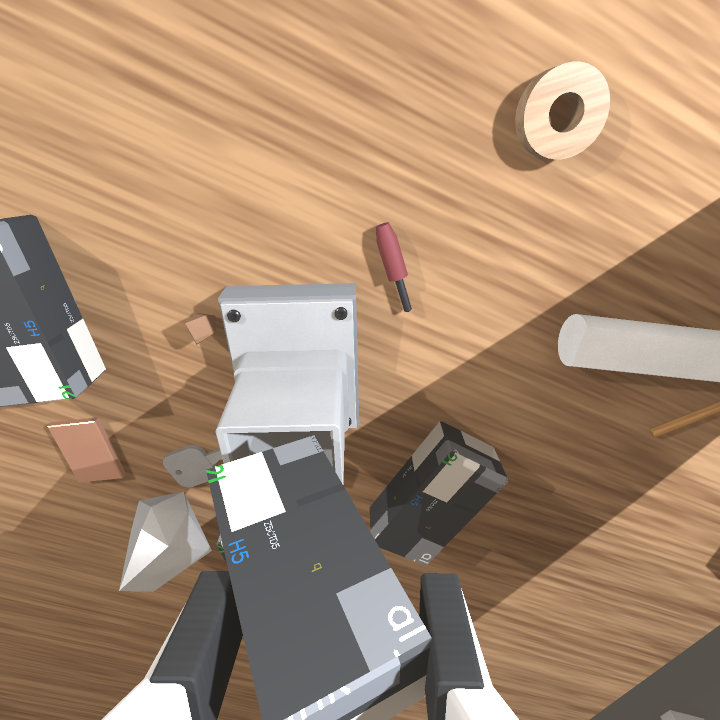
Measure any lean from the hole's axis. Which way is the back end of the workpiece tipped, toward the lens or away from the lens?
Toward the lens
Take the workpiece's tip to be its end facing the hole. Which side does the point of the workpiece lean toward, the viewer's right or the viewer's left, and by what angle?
The viewer's left, 23°
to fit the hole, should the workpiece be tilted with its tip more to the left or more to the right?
right
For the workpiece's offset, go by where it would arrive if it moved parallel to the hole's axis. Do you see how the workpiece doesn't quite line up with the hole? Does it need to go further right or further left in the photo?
It needs to go further right.
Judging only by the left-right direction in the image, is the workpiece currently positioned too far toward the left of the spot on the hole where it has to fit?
Yes
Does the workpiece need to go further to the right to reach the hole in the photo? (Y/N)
Y
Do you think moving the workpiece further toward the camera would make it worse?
Yes
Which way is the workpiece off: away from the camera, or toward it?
toward
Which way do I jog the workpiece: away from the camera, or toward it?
away
